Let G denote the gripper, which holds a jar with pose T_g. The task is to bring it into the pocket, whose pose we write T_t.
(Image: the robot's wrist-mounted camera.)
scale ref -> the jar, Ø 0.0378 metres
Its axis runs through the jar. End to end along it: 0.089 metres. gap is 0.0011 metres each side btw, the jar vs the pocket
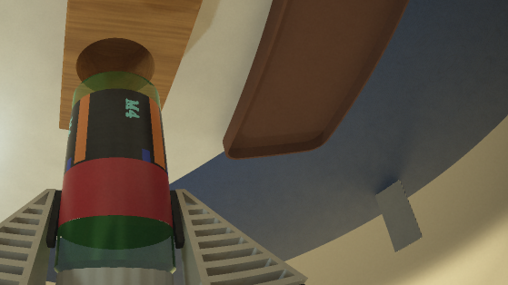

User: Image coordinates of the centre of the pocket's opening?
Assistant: x=115, y=69
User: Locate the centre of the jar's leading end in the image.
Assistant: x=116, y=98
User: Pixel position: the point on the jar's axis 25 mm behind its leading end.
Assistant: x=116, y=146
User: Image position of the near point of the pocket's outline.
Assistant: x=115, y=37
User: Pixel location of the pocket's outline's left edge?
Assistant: x=76, y=68
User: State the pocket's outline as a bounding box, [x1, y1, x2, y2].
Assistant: [76, 37, 154, 95]
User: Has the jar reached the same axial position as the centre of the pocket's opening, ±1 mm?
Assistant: no
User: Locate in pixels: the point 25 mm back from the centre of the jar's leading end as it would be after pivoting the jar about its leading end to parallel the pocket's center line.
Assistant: x=116, y=146
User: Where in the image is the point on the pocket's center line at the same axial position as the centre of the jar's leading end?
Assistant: x=115, y=106
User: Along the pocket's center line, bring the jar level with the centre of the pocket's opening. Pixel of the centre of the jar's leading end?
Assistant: x=116, y=61
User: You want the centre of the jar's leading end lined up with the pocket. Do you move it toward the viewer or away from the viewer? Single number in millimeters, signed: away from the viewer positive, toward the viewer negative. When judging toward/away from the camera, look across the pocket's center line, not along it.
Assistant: 5
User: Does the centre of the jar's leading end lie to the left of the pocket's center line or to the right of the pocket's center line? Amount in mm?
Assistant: 0 mm
